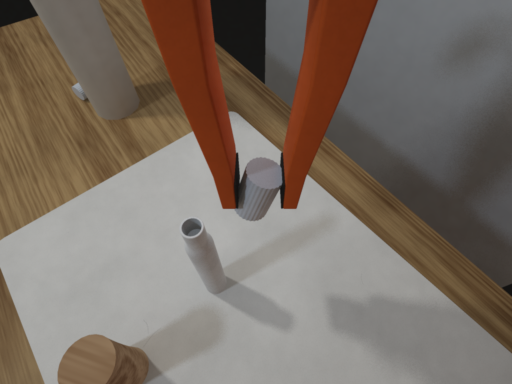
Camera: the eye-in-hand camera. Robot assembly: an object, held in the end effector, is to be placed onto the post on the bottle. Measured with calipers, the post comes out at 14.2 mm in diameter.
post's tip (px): (191, 227)
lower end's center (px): (250, 205)
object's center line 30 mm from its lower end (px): (265, 173)
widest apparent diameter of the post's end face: 25 px
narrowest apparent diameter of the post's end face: 21 px
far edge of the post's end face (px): (189, 216)
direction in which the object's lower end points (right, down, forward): [-0.27, 0.57, 0.77]
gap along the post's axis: 8.8 mm
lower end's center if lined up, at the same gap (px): (188, 220)
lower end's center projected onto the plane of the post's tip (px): (250, 213)
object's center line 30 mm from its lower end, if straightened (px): (248, 175)
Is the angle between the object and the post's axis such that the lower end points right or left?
left
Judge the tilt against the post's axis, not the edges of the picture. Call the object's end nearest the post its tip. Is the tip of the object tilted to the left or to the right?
The tip is tilted to the left.
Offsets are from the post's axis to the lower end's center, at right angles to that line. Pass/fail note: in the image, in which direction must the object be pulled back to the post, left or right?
Left
